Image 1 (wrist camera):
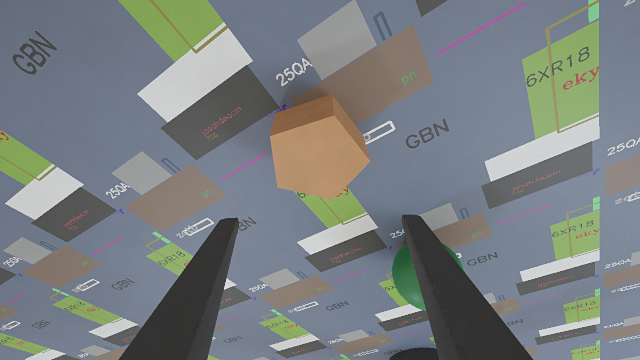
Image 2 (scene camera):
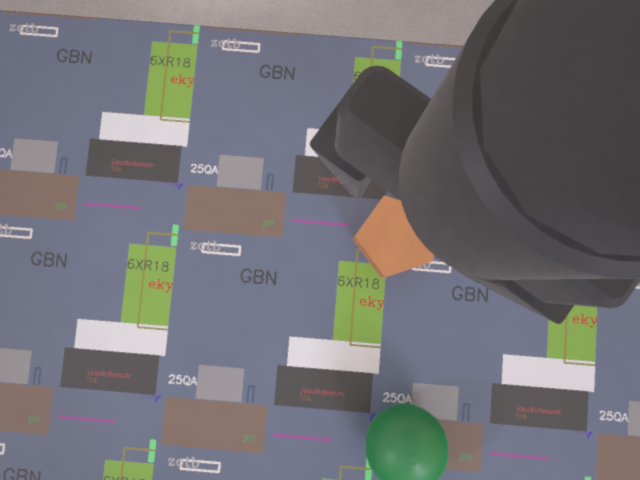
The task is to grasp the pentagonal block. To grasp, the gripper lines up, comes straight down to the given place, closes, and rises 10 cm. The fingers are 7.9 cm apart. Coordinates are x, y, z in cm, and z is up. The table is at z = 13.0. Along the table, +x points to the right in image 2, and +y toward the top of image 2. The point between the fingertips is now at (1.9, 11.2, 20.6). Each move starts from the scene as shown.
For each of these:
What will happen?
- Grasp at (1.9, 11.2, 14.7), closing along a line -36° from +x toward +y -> It's held firmly, and lifts cleanly.
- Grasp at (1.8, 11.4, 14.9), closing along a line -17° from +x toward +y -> It's held firmly, and lifts cleanly.
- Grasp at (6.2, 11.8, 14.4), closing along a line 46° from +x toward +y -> A finger hits the pentagonal block on the way in.
